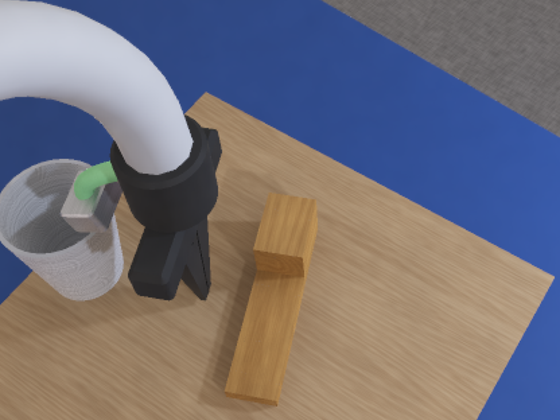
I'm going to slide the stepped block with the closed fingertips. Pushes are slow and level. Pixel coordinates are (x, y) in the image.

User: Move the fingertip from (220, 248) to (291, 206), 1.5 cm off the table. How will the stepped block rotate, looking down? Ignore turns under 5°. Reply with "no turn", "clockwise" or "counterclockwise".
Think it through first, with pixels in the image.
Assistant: In the image, it goes mostly right.
The center of mass is at (280, 270).
The push's line passes above the center of mass.
Pushing right, above the center of mass, turns it clockwise.
Answer: clockwise
